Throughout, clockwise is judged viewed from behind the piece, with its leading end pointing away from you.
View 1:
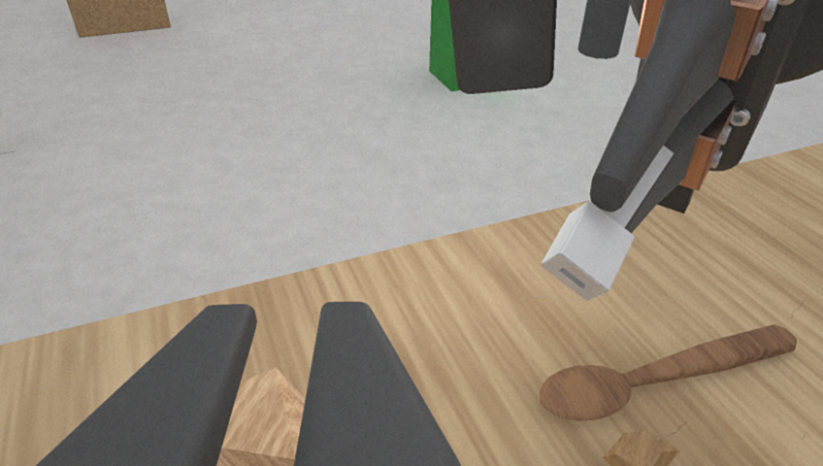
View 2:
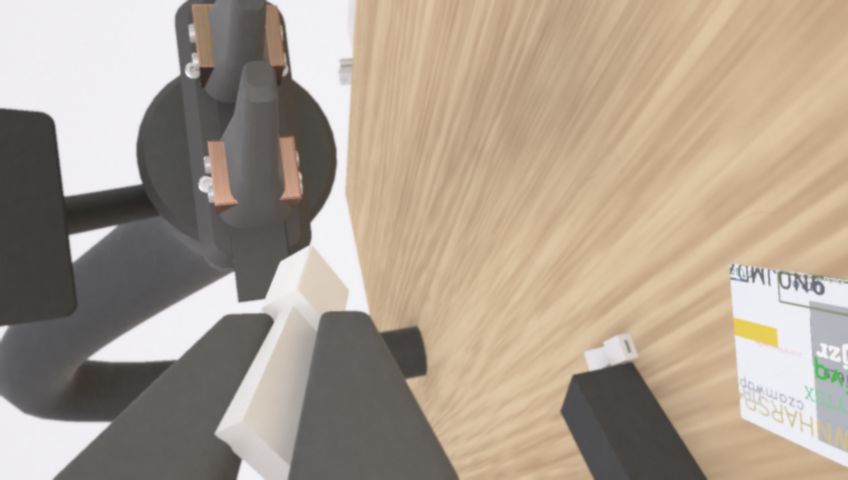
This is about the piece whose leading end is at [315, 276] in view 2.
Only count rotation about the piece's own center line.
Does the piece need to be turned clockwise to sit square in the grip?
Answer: yes
